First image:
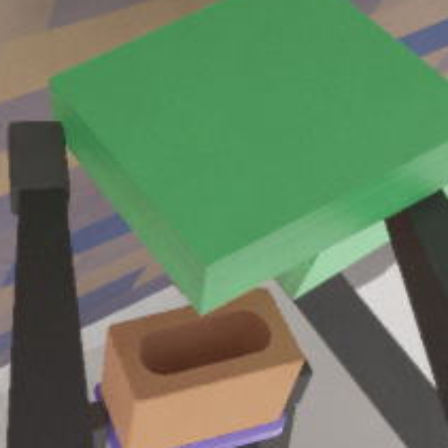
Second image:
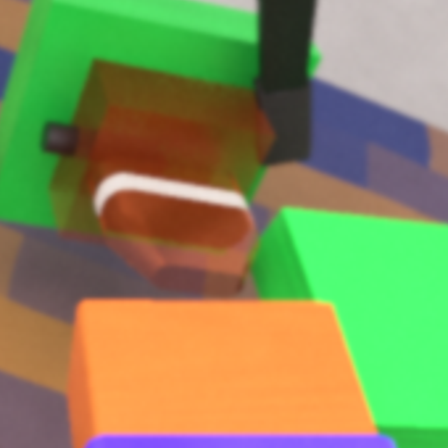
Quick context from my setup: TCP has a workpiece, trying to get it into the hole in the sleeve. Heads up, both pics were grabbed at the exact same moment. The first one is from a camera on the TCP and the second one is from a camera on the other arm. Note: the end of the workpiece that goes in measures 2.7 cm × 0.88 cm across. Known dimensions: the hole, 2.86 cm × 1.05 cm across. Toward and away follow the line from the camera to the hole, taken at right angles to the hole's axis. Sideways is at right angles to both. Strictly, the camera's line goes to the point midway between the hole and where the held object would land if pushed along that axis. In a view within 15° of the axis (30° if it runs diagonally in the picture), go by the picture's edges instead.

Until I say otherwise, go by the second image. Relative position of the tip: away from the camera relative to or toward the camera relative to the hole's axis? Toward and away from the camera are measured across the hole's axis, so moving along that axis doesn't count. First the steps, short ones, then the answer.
The second image: tip at (198,281), hole at (195,349)
The first image: tip at (230,288), hole at (204,342)
Let g be the gap along the axis, d the offset away from the second image's camera, and s the offset to the right in the second image
s ≈ 2.8 mm
In the second image it looks 10.4 mm out along the axis: 0.68 g - 0.73 d + 0.01 s = 10.4
In the first image it looks 11.4 mm out along the axis: 0.52 g + 0.82 d + 0.23 s = 11.4
Solving: g = 17.5 mm, d = 2.0 mm
Answer: away
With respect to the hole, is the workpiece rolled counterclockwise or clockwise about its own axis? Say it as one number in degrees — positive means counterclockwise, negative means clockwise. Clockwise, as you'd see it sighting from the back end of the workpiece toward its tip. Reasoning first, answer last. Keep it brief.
Across its tip, its midline runs from (154,275) to (242,288)
Matched to the hole, that would run from (151,283) to (245,280)
So it's rolled about 13° counterclockwise
Answer: 13
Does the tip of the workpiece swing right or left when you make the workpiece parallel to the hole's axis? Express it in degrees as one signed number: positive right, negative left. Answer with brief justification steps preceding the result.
Tip at (198,281)
50 mm back along its center line: (138,116)
If it were straight, that would be at (158,113)
The difference has a component of 19.8 px left
At about 5.46 px/mm, that's 19.8 / 5.46 = 3.6 mm
Its back end leans asin(3.6 / 50) = 4° that way, so its tip points right
Answer: -4
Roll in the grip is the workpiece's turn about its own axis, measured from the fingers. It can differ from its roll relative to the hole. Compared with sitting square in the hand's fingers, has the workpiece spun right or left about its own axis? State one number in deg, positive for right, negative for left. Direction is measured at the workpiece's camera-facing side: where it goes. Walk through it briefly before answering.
Across its tip, its midline runs from (154,275) to (242,288)
Square in the fingers, that would run from (151,292) to (246,271)
So it's rolled about 26° right
Answer: 26
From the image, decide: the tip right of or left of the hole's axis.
right
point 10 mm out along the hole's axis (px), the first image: (211,316)
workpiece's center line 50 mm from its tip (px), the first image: (256,115)
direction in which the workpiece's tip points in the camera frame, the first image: [0.12, 0.64, 0.76]
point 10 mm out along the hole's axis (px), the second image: (185,306)
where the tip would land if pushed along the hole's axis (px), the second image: (216,354)
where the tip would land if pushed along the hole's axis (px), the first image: (217,334)
